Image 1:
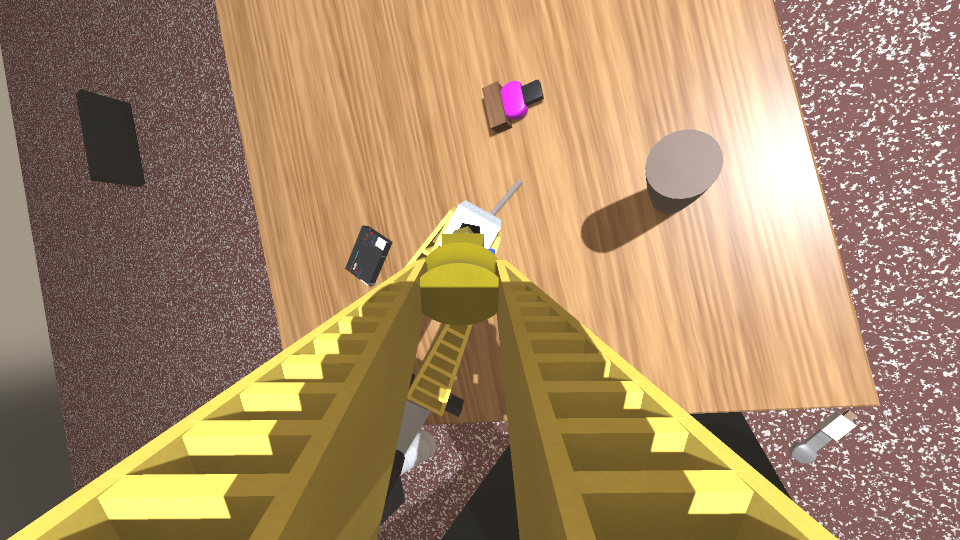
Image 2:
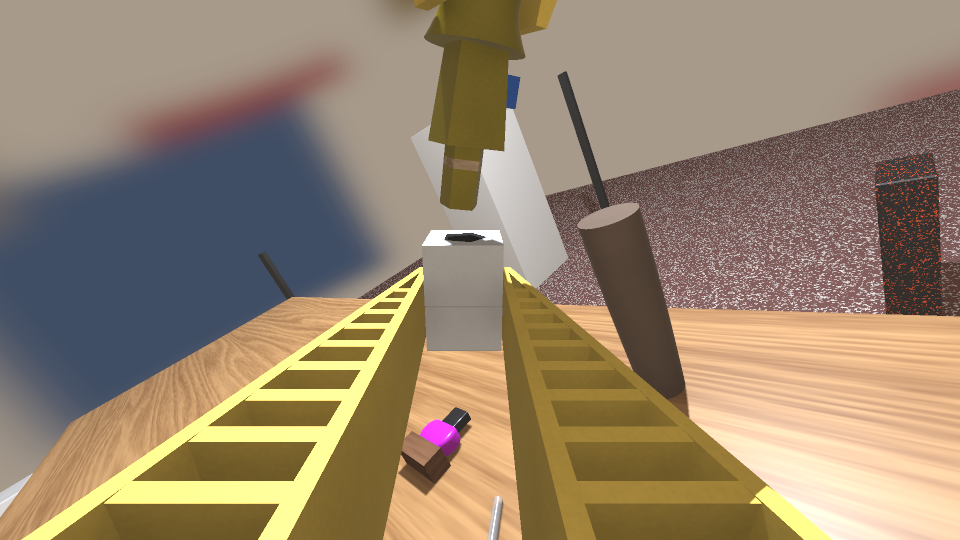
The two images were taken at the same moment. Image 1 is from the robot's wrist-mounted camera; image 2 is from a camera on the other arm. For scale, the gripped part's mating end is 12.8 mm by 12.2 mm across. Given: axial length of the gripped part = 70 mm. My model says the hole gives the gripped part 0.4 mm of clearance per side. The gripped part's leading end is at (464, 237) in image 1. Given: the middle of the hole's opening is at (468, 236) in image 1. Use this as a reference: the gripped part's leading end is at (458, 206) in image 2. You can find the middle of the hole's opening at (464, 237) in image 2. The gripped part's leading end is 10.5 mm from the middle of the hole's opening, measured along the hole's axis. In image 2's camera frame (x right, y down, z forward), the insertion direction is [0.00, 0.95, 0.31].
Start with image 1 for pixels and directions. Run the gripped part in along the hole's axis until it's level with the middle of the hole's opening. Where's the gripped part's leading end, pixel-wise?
(466, 234)
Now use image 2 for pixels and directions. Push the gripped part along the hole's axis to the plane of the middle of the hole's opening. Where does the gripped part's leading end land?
(459, 237)
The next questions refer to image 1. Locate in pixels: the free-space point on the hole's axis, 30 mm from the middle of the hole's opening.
(462, 246)
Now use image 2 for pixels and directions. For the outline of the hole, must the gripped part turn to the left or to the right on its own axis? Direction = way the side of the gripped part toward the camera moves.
left
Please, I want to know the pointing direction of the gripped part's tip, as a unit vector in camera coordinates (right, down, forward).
[-0.13, 0.92, 0.36]
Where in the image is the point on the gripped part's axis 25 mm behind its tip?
(467, 127)
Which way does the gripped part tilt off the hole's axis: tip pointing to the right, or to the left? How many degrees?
7 degrees left
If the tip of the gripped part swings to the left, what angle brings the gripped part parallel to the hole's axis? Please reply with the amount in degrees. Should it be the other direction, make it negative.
-7
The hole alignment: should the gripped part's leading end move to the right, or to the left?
right
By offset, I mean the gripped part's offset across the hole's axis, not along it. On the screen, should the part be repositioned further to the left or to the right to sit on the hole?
It should be repositioned further to the right.
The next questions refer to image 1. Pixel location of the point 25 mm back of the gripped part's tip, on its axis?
(463, 253)
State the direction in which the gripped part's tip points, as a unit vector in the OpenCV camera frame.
[-0.01, -0.37, 0.93]
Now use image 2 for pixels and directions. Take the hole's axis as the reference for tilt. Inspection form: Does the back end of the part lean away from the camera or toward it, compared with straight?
The back end leans 4° toward the camera.
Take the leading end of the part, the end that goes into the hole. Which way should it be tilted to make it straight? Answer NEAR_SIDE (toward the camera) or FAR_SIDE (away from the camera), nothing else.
NEAR_SIDE
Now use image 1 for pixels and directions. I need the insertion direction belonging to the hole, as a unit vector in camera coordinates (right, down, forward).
[0.07, -0.25, 0.96]
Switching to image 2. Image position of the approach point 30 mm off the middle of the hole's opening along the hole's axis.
(463, 145)
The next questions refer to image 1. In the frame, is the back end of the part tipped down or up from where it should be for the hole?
down
